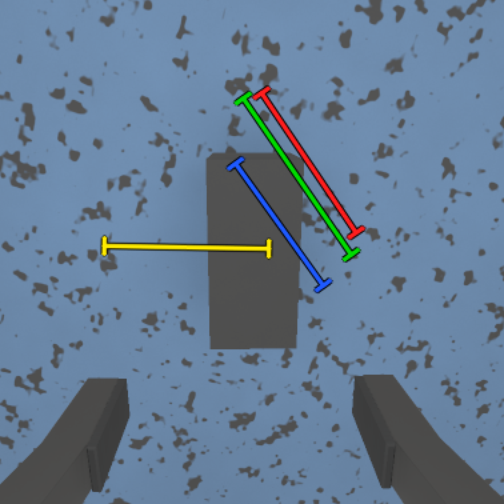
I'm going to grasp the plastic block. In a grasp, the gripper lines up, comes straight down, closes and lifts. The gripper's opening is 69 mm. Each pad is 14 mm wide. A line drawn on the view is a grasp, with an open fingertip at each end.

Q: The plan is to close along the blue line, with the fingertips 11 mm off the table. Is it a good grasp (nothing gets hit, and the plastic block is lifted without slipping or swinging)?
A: No.
